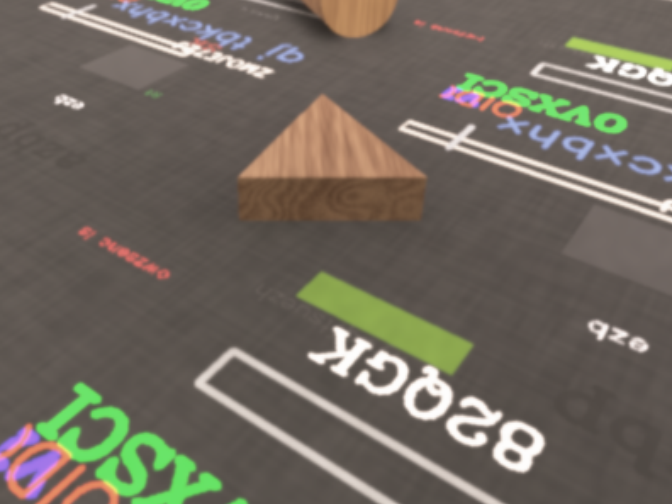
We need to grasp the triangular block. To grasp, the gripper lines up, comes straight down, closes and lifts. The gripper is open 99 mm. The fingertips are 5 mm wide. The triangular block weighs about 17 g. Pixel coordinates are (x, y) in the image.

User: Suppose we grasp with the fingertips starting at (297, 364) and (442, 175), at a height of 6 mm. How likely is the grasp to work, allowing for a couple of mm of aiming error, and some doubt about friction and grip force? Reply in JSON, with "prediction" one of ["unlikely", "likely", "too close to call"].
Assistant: {"prediction": "unlikely"}
